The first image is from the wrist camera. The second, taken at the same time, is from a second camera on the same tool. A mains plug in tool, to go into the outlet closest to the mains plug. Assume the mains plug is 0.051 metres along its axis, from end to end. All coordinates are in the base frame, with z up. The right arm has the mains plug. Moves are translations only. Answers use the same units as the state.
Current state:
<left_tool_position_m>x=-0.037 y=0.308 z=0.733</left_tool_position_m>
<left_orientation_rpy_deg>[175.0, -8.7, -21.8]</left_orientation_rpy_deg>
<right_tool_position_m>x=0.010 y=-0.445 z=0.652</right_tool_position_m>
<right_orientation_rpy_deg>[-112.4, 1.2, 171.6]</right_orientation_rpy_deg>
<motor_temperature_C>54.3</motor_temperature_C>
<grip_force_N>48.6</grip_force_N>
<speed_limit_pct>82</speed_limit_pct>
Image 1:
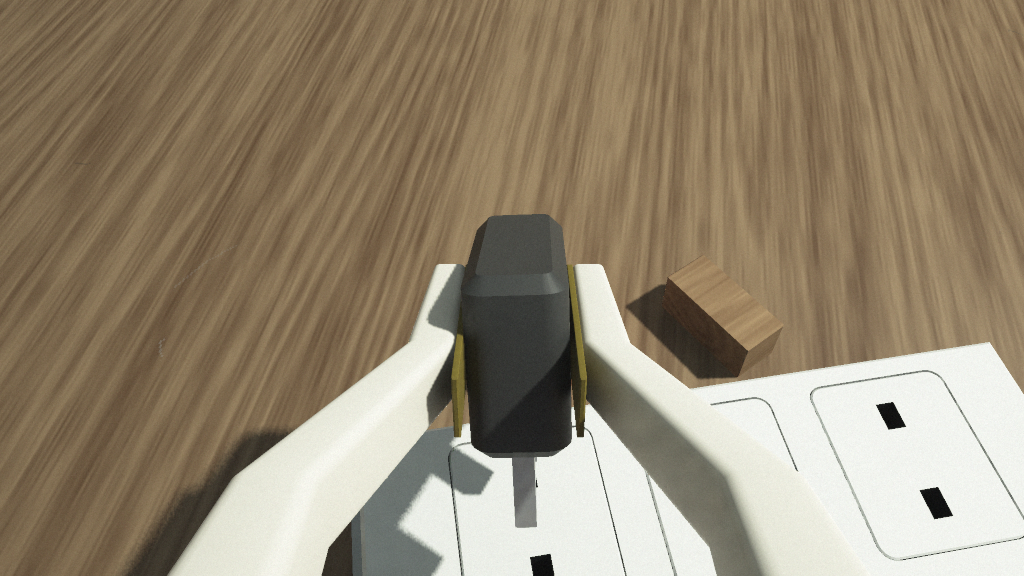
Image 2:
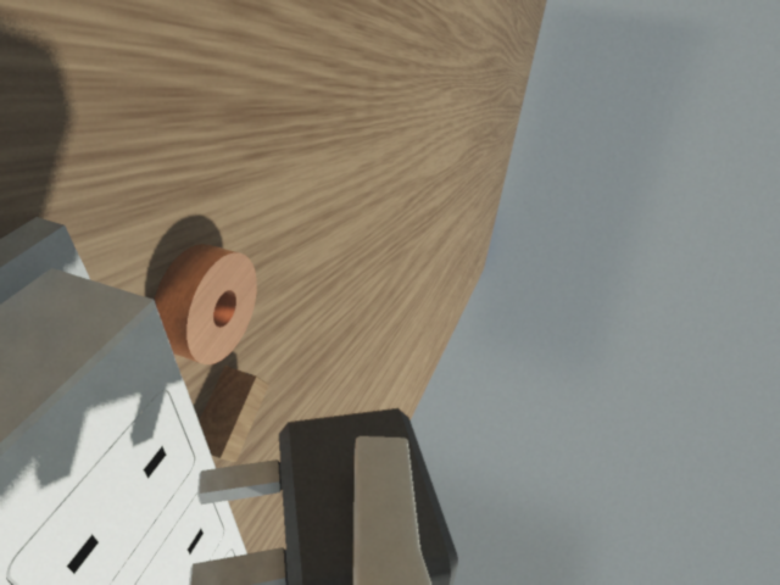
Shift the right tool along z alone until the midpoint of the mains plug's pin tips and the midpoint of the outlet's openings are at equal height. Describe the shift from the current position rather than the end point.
x=0.000 y=0.000 z=-0.019
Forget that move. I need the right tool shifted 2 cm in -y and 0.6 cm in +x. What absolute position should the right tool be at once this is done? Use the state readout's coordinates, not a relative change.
x=0.016 y=-0.465 z=0.652
